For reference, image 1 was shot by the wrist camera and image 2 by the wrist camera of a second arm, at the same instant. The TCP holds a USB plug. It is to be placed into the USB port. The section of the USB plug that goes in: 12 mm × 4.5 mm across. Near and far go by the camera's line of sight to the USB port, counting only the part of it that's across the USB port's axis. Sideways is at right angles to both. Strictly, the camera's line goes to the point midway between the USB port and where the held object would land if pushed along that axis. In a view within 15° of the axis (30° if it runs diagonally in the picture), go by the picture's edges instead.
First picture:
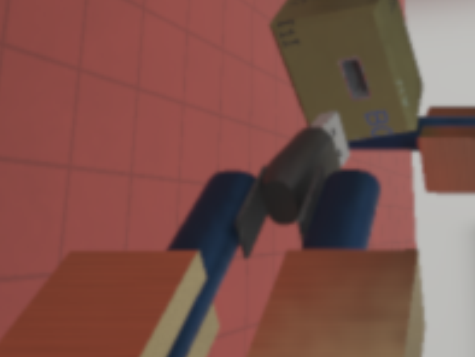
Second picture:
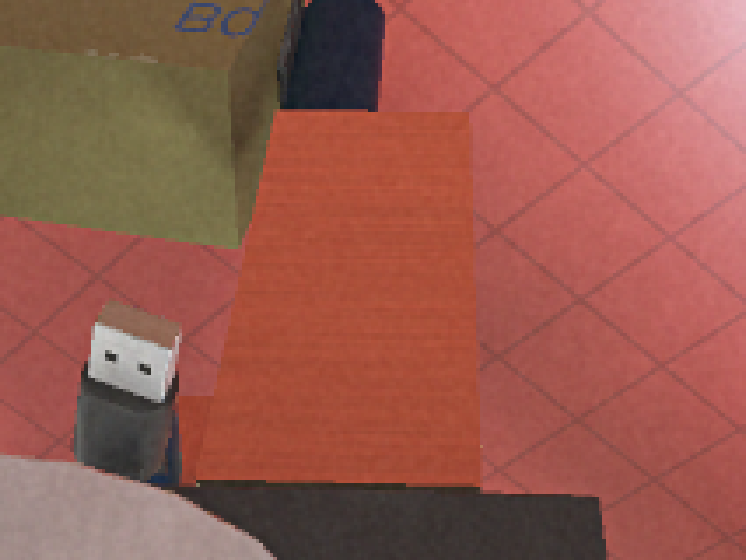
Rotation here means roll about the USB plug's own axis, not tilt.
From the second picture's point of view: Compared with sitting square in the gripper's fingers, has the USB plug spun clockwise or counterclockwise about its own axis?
clockwise
